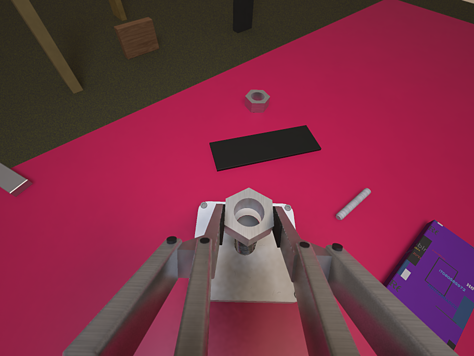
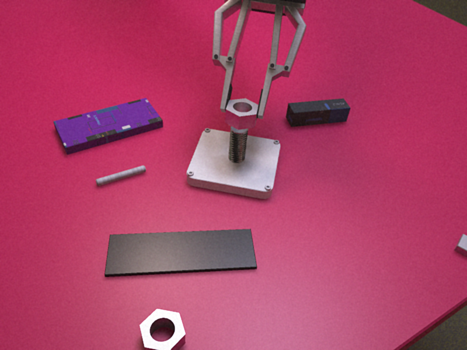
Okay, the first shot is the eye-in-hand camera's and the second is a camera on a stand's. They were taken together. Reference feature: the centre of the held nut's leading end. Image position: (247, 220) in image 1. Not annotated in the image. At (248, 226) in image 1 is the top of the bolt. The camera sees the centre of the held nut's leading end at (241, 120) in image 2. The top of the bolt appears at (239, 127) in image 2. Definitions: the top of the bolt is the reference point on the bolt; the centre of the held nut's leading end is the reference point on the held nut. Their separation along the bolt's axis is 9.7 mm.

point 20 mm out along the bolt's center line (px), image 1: (250, 215)
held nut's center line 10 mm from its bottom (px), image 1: (248, 215)
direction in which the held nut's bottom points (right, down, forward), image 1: [-0.02, 0.52, 0.85]
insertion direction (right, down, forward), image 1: [-0.03, 0.57, 0.82]
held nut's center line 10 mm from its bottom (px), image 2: (241, 112)
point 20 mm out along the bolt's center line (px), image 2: (240, 112)
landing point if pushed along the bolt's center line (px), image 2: (240, 127)
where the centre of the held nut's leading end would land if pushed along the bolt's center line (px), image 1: (246, 226)

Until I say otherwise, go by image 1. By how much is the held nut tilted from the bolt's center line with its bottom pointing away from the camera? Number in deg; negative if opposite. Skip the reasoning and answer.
3.3
